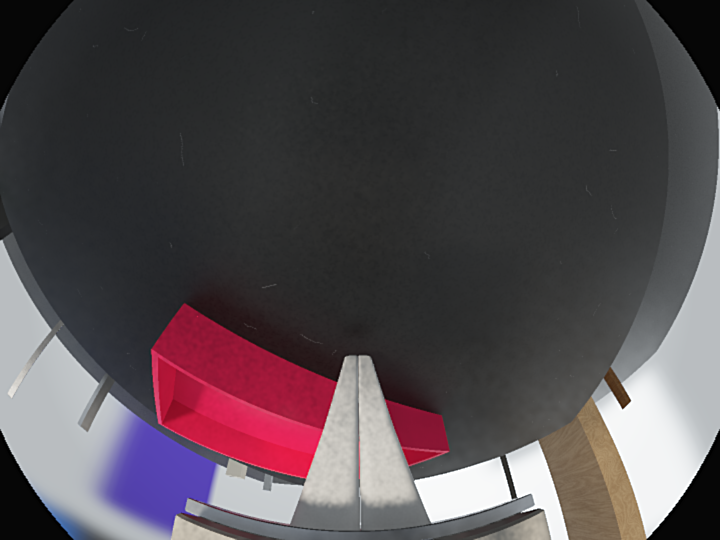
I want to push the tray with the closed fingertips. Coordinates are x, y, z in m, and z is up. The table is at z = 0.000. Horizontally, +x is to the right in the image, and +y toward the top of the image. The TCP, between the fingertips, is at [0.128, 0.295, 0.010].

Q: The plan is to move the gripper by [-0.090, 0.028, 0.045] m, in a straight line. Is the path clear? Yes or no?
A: Yes
